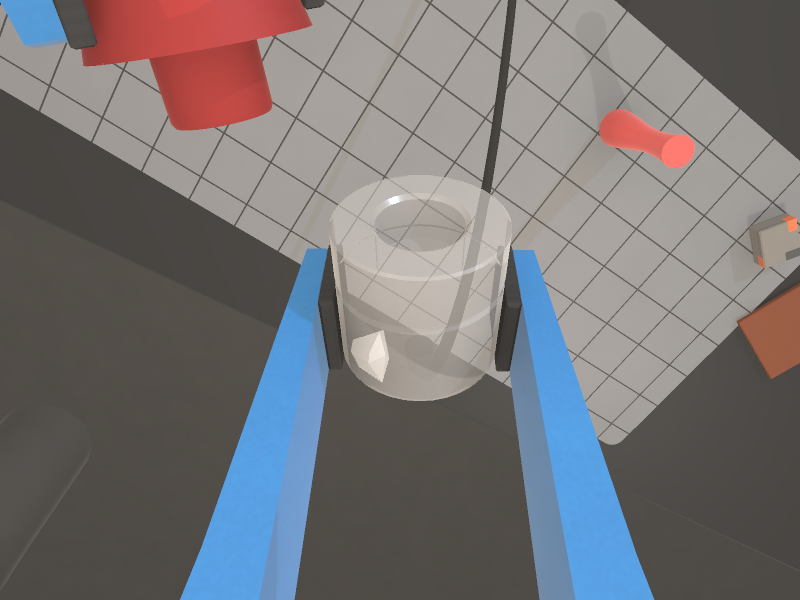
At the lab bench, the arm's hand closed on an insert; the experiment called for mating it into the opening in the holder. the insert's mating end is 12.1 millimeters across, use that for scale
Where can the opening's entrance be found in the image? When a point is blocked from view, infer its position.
x=420, y=220
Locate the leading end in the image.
x=223, y=117
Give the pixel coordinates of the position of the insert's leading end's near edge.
x=215, y=127
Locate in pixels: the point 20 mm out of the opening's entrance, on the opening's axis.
x=421, y=86
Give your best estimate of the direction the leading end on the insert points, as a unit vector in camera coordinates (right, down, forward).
[0.14, 0.86, 0.49]
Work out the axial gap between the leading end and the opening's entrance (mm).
18.8 mm
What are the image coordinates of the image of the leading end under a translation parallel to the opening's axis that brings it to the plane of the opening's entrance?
x=253, y=244
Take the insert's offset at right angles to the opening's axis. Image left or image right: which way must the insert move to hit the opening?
Image right
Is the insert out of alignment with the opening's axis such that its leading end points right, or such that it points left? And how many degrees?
Right, 6°
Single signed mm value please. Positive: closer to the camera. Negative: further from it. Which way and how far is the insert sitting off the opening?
2.2
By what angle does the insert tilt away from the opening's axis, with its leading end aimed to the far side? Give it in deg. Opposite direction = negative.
-14
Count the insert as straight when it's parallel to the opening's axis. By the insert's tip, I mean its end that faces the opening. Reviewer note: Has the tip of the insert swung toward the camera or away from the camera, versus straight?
The tip has swung 14° toward the camera.
